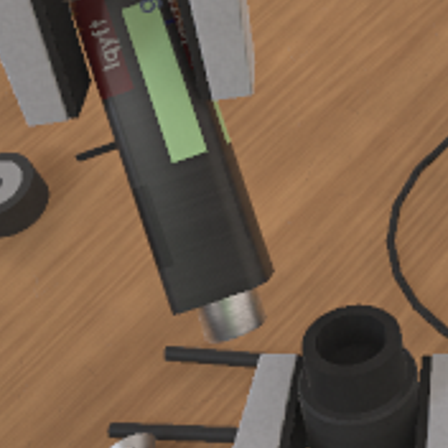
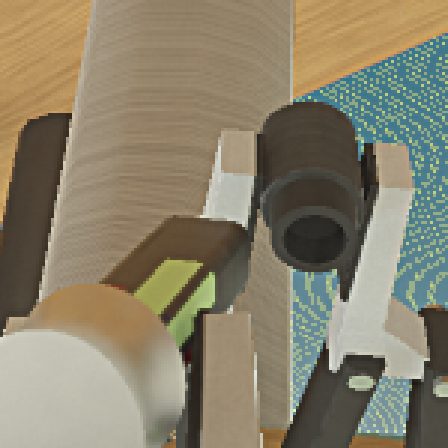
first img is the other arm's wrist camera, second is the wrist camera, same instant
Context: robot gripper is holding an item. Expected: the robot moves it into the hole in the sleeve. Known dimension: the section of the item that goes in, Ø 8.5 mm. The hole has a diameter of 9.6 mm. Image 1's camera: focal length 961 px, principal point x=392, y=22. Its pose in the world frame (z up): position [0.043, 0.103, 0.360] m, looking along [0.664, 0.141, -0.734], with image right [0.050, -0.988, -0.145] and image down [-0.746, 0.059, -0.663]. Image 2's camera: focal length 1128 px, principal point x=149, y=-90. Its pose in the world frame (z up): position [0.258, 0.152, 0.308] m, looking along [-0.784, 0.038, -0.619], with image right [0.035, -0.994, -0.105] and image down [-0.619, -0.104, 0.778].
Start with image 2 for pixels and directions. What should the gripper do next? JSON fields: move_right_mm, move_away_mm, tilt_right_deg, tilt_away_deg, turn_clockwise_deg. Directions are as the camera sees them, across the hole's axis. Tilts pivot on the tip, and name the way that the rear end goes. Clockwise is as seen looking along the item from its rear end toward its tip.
{"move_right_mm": 15.0, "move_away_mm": 1.4, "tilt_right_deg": 13, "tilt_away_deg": 26, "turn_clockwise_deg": 0}
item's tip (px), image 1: x=237, y=330
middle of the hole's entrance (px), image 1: x=351, y=338
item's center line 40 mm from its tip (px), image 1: x=142, y=46
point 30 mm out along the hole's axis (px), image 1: x=319, y=143
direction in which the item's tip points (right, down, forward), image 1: [0.33, 0.94, -0.05]
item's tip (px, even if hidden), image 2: x=214, y=241
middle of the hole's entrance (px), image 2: x=314, y=239
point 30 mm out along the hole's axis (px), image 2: x=326, y=409
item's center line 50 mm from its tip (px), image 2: x=92, y=381
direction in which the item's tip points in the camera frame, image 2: [0.32, -0.02, 0.95]
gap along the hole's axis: 2.1 mm
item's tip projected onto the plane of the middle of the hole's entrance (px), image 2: x=214, y=231
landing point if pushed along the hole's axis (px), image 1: x=240, y=343

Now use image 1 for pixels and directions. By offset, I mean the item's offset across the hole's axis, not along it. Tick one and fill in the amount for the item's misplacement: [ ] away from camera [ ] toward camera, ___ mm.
Away from camera, 4.3 mm

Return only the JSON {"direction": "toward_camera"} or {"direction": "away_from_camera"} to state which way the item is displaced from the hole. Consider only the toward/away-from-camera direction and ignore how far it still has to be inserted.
{"direction": "away_from_camera"}
